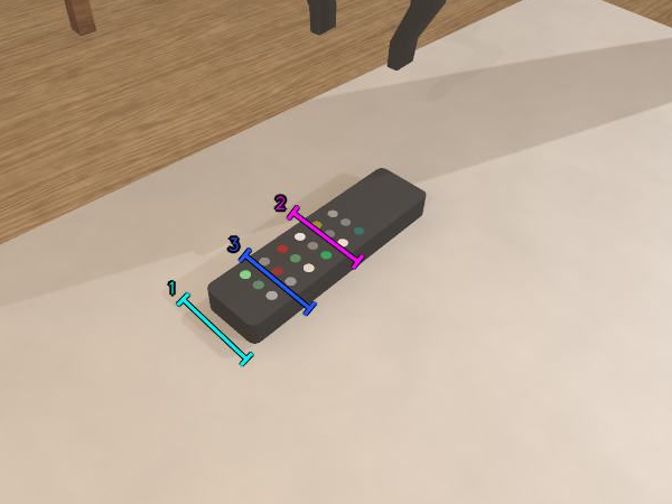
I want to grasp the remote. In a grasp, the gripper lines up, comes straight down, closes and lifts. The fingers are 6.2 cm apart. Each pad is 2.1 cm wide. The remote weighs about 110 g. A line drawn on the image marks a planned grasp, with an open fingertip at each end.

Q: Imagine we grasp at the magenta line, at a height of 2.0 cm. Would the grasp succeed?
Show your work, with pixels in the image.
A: Open fingertips: (293, 212) and (357, 261)
Way in: clear.
Between the pads: nothing. They close 0.2 cm short of it.
Answer: No
